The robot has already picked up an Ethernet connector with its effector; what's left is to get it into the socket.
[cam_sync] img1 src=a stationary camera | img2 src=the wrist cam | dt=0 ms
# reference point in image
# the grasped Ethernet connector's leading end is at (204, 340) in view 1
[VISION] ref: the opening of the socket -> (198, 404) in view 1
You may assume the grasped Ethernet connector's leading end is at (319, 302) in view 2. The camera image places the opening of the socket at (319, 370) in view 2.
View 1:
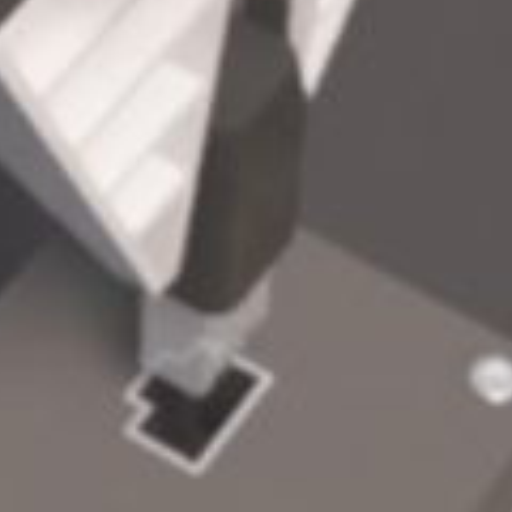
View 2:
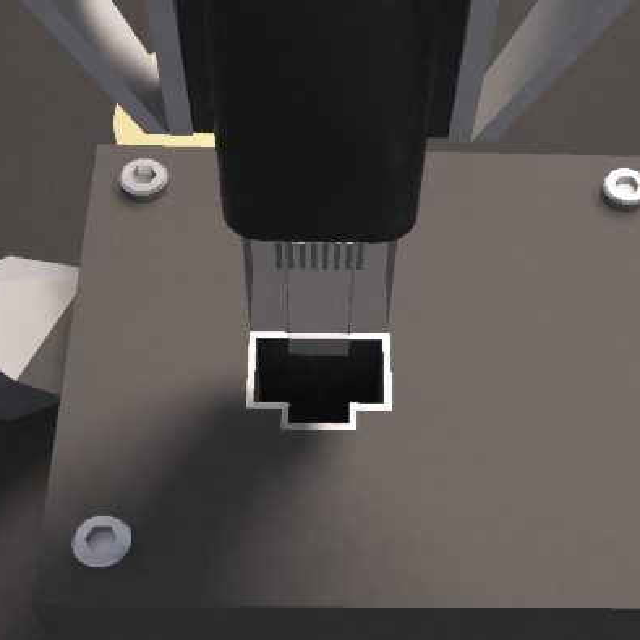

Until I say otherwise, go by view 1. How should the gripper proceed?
It's lined up and straight, so guide it straight in.
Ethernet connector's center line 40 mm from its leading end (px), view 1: (221, 71)
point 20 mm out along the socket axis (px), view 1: (205, 284)
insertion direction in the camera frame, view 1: [-0.03, 0.66, 0.75]
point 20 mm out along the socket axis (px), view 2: (321, 235)
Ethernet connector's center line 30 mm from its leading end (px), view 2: (322, 19)
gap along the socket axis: 11 mm
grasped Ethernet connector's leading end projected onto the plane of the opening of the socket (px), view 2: (318, 369)
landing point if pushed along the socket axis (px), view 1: (200, 404)
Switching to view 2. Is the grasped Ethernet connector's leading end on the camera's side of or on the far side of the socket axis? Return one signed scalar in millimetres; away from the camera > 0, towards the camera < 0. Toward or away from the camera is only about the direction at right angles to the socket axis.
0
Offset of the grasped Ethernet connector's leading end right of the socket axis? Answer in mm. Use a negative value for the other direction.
0
